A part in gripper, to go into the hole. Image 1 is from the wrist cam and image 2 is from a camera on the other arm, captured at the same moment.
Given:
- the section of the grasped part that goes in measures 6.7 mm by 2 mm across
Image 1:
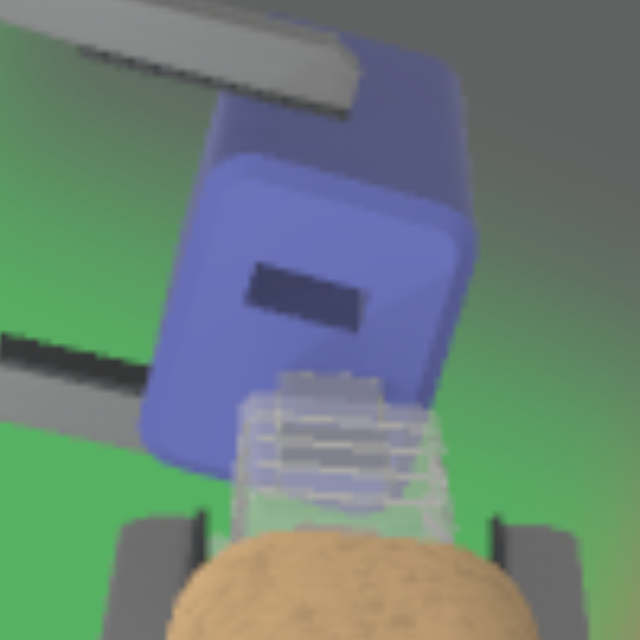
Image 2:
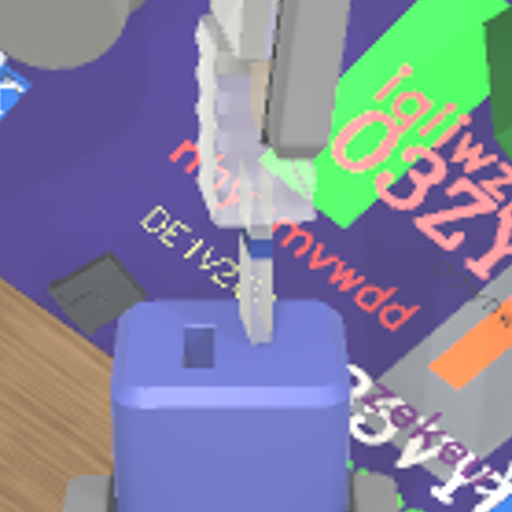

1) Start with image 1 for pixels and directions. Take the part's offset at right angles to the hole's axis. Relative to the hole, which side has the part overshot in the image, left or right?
Right
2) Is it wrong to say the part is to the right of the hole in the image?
No
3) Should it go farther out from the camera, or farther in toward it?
Farther in toward the camera, 6 mm.
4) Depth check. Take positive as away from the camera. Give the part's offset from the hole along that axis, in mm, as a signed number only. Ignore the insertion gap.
+6
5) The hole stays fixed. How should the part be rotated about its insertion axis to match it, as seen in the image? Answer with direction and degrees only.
clockwise 9 degrees
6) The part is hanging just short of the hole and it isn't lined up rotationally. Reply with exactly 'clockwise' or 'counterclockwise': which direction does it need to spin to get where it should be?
clockwise
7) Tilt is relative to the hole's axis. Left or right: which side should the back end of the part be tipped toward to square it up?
Left
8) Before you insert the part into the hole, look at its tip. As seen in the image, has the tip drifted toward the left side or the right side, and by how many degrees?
The left side, 3 degrees
